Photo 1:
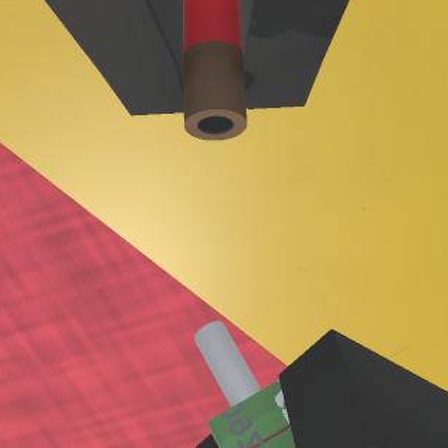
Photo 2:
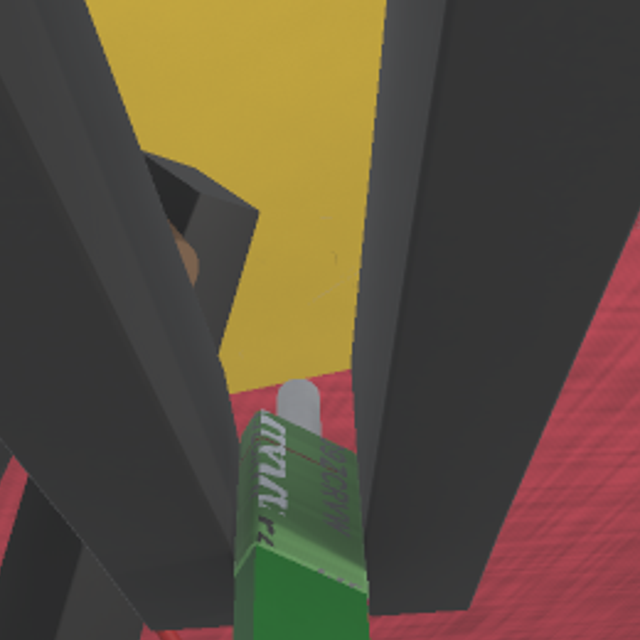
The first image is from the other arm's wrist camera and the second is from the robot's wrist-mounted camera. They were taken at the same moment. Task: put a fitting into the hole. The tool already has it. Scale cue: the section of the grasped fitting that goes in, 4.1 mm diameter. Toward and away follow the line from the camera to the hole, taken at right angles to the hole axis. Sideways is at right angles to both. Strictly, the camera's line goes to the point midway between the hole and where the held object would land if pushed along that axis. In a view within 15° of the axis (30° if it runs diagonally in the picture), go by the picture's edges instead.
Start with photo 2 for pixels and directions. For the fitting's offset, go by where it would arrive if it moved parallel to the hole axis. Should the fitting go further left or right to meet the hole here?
left
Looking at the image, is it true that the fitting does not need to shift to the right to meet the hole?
Yes
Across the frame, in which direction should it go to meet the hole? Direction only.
left
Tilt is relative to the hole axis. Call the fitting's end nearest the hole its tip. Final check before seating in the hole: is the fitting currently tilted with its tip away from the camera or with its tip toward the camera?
It is tilted with its tip 21.6° away from the camera.
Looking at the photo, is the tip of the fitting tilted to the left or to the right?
To the right.
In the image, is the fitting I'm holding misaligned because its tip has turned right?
Yes
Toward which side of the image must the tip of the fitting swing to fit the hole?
Left
